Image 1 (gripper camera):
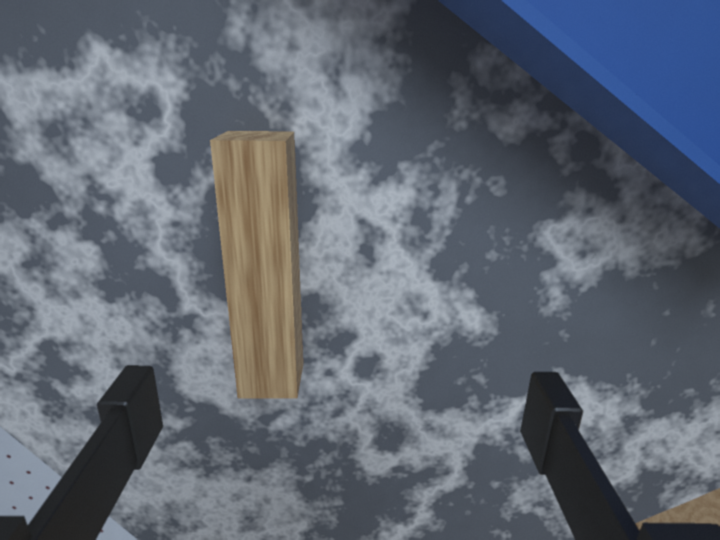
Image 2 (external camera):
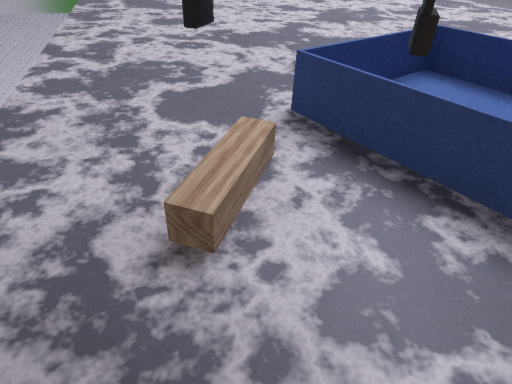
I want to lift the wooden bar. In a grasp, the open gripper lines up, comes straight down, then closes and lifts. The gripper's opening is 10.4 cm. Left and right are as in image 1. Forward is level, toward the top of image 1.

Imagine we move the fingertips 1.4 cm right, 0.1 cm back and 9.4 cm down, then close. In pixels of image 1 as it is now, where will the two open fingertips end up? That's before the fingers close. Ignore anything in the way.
(266, 270) and (489, 274)

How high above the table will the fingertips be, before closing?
1.1 cm

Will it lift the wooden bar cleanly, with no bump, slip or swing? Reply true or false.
false
